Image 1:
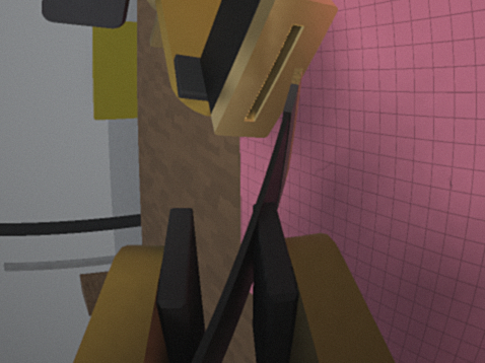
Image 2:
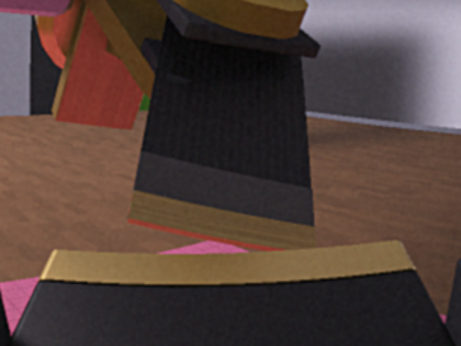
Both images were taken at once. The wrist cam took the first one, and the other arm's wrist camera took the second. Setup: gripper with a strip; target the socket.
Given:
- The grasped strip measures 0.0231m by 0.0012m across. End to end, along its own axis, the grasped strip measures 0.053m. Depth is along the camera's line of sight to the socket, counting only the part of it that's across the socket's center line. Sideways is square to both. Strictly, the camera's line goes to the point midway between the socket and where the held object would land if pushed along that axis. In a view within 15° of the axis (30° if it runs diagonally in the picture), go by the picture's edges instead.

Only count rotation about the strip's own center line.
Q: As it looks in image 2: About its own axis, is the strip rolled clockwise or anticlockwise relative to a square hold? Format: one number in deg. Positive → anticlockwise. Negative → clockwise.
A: 2
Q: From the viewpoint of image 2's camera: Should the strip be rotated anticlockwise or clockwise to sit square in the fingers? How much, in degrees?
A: clockwise, 2°
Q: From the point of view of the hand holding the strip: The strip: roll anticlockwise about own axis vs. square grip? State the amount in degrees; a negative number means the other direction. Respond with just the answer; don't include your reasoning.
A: -2
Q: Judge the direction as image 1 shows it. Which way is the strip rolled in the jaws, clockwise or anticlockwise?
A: clockwise
